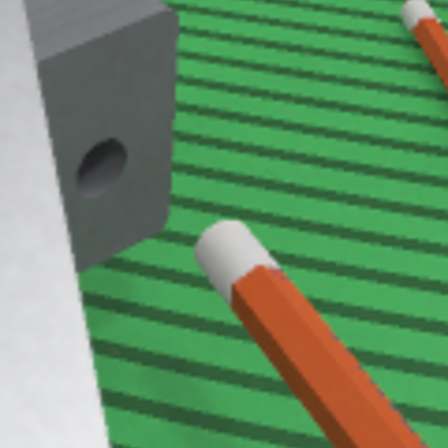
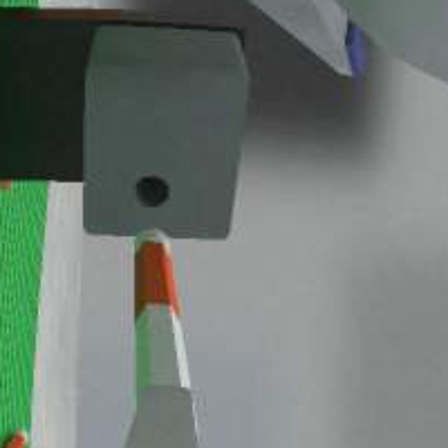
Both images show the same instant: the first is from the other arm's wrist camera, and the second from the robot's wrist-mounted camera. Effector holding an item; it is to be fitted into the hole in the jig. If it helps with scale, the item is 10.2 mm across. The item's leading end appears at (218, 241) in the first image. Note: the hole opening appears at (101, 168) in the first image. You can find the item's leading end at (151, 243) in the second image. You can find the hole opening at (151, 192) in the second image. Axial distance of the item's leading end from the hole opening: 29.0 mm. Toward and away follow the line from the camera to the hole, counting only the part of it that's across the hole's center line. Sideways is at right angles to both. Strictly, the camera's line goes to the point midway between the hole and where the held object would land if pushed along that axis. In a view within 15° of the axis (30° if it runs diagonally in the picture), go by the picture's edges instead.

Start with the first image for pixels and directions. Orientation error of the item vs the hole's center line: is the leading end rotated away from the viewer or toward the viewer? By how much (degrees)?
away, 12.9°

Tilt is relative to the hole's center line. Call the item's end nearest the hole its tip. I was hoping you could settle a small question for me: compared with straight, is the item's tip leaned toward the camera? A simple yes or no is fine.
No

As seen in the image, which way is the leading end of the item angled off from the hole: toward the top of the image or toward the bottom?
top

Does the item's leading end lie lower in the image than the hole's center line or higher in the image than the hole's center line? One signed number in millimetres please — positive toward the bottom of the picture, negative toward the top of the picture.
-0.9
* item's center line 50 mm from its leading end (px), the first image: (374, 439)
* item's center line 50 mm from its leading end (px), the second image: (155, 299)
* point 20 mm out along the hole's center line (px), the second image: (151, 224)
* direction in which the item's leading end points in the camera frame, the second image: [-0.11, -0.43, 0.90]
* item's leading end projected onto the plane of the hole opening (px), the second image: (151, 195)
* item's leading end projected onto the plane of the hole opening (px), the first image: (106, 165)
